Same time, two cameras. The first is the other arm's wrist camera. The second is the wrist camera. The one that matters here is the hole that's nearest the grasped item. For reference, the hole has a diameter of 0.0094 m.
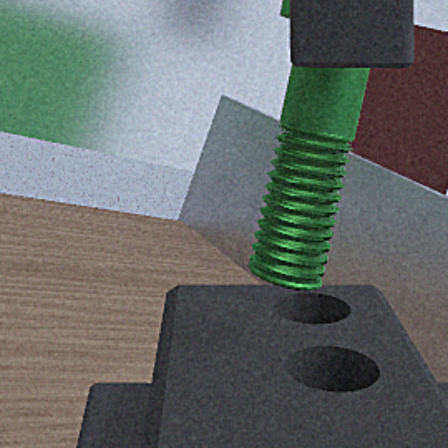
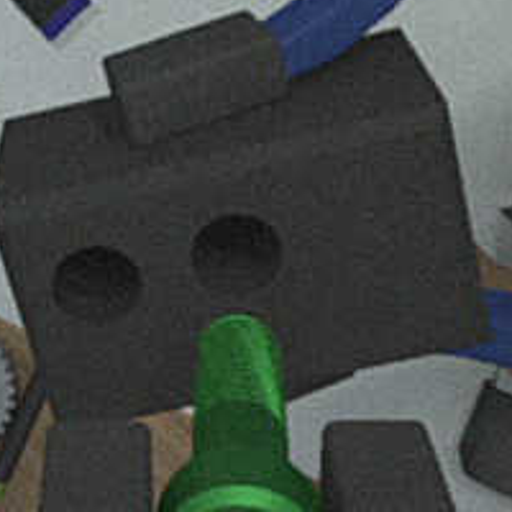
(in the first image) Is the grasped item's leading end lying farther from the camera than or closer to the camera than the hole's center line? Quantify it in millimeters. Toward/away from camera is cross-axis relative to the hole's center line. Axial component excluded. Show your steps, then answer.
The first image: tip at (284, 276), hole at (332, 367)
The second image: tip at (238, 353), hole at (236, 254)
Let g be the gap along the axis, d the offset away from the first image's camera, and s the offset to the right in the first image
s ≈ -4.8 mm
In the first image it looks 8.2 mm out along the axis: 0.89 g + 0.45 d + 0.02 s = 8.2
In the second image it looks -1.4 mm across the axis (right is positive): -1.0 d + 0.06 s = -1.4
Solving: g = 8.8 mm, d = 1.1 mm
Answer: Farther, 1.1 mm

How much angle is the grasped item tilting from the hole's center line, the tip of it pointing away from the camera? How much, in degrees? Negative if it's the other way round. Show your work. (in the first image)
If it were straight, the grasped item would be seen about 70° from end-on
It's seen about 74° from end-on
Its back end leans 74 - 70 = 4° farther from the camera, so its tip points closer to the camera
Answer: -4

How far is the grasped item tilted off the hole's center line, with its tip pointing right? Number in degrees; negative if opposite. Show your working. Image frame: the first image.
Tip at (284, 276)
20 mm back along its center line: (326, 85)
If it were straight, that would be at (283, 82)
The difference has a component of 42.6 px right
At about 9.94 px/mm, that's 42.6 / 9.94 = 4.3 mm
Its back end leans asin(4.3 / 20) = 12° that way, so its tip points left
Answer: -12
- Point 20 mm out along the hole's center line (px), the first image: (332, 170)
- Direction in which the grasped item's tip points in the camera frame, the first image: [-0.21, 0.98, 0.01]
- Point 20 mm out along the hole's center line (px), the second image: (260, 394)
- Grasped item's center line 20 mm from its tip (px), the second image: (240, 478)
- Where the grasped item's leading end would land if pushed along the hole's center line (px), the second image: (230, 296)
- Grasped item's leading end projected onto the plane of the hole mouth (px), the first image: (284, 359)

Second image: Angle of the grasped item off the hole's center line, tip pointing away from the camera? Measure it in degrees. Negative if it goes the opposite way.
13

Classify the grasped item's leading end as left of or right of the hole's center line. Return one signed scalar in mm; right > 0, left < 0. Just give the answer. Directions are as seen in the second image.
-1.3

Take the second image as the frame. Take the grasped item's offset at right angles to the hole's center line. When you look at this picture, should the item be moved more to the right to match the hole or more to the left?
right
